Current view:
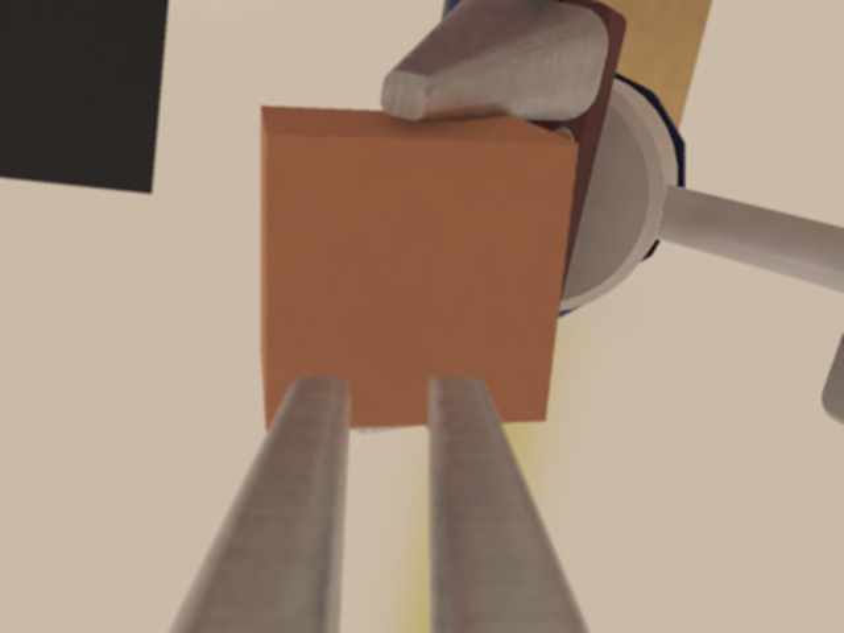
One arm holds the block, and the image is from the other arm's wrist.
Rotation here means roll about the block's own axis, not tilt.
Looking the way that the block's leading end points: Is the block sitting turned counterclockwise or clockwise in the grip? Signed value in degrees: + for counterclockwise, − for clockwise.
-7
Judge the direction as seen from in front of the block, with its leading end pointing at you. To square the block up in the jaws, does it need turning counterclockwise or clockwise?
clockwise
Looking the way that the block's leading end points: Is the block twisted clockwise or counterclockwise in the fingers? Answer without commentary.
clockwise
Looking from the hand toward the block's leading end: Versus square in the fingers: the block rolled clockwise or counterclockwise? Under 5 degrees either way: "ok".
clockwise
